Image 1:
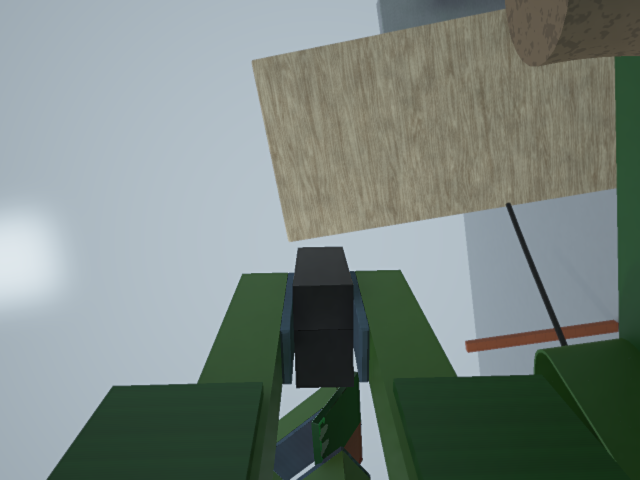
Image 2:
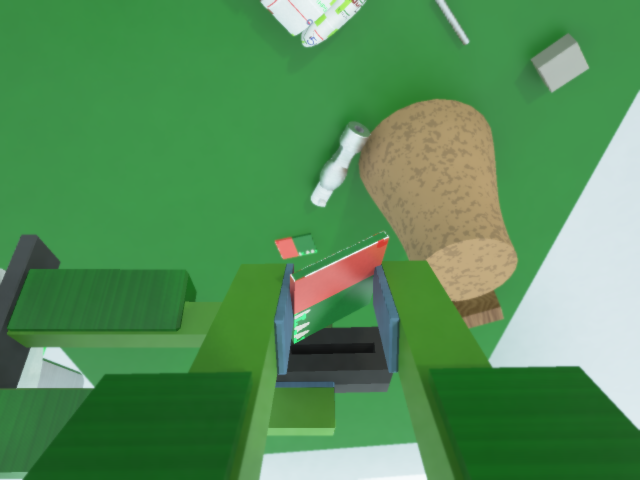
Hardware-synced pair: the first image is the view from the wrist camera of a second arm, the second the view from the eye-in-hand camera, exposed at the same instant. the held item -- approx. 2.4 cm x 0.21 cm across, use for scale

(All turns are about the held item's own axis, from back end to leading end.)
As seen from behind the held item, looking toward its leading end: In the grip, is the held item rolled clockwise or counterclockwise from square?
Counterclockwise
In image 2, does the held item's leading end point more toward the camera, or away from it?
Away
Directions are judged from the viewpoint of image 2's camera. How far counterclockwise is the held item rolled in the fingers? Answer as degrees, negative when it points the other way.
30
